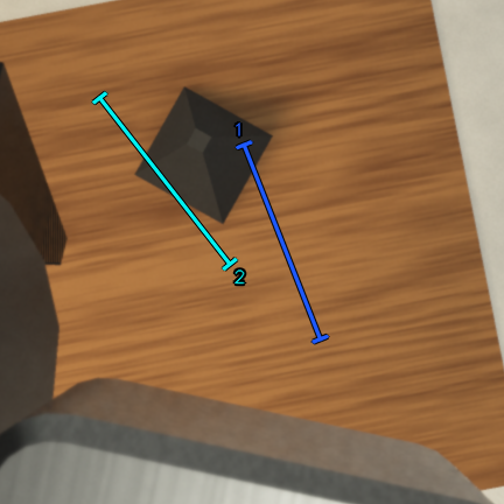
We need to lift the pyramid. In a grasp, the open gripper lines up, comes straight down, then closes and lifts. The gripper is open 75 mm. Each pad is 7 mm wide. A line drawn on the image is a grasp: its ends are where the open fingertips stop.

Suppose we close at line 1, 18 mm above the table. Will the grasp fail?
Yes.
